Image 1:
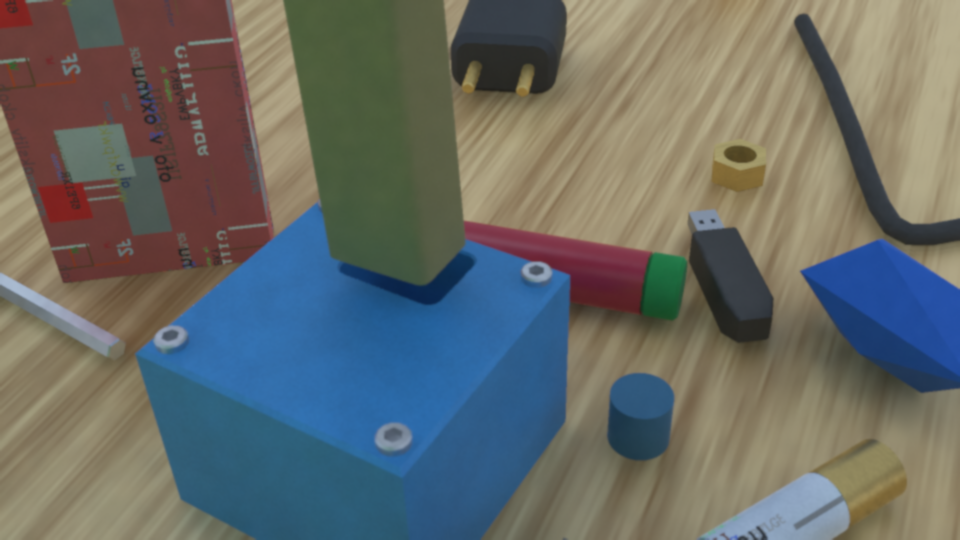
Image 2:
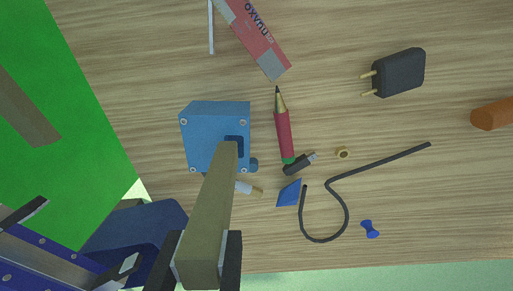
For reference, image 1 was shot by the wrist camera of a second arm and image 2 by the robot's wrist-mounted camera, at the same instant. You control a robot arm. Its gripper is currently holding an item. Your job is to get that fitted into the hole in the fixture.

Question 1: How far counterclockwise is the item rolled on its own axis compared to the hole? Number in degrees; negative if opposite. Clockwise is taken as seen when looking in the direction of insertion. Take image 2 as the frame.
1
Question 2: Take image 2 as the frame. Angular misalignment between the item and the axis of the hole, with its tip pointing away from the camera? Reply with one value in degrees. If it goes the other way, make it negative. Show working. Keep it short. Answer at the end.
Tip at (228, 152)
50 mm back along its center line: (220, 185)
If it were straight, that would be at (220, 187)
The difference has a component of 2.5 px toward the camera
At about 1.0 px/mm, that's 2.5 / 1.0 = 2.5 mm
Its rear end leans asin(2.5 / 50) = 3° that way, so its tip points away from the camera
Final answer: 3
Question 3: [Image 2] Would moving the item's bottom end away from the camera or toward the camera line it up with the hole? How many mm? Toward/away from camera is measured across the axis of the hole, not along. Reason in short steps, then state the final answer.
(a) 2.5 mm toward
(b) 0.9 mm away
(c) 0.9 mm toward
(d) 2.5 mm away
Image 2: tip at (228, 152), hole at (234, 147)
Image 1: tip at (398, 251), hole at (407, 263)
Let g be the gap along the axis, d the offset away from image 2's camera, and s the offset to the right in image 2
s ≈ -4.2 mm
In image 2 it looks 5.8 mm out along the axis: 0.52 g + 0.86 d + 0.02 s = 5.8
In image 1 it looks 2.7 mm out along the axis: 0.78 g - 0.48 d + 0.4 s = 2.7
Solving: g = 7.2 mm, d = 2.5 mm
Final answer: a
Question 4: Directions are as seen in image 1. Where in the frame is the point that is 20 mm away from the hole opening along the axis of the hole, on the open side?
(400, 189)
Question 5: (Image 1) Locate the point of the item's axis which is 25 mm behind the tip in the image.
(384, 152)
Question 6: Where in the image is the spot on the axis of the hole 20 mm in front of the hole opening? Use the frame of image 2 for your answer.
(231, 158)
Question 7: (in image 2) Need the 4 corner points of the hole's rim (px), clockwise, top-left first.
(223, 135), (243, 135), (243, 158), (225, 157)
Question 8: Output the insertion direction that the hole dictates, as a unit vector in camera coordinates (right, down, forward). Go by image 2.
[0.00, -0.50, 0.87]
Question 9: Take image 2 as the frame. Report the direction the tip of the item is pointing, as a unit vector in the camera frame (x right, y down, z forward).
[-0.02, -0.46, 0.89]
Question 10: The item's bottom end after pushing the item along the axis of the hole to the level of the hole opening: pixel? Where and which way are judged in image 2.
(229, 148)
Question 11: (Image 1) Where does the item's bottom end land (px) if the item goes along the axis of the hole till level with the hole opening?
(400, 277)
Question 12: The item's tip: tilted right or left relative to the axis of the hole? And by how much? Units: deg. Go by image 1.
right, 2°
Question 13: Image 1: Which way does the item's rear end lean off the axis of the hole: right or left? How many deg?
left, 2°
